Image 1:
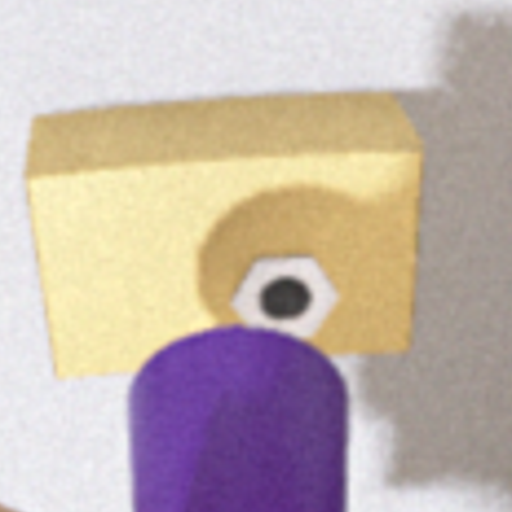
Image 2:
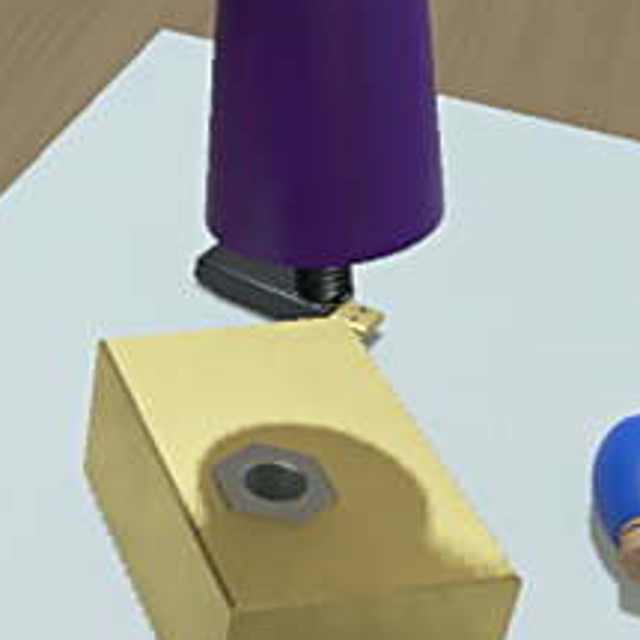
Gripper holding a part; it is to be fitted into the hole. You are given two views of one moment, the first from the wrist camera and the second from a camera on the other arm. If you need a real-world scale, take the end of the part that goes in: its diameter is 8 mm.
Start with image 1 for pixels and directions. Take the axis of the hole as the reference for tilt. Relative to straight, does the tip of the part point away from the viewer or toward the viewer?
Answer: toward

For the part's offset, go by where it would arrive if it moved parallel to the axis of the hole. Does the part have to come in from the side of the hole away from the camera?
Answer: No

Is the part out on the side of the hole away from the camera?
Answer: No

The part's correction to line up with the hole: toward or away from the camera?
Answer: Away

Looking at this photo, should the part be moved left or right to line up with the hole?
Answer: It should be moved right.

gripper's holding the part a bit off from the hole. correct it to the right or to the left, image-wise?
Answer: to the right

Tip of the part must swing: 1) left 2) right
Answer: 1
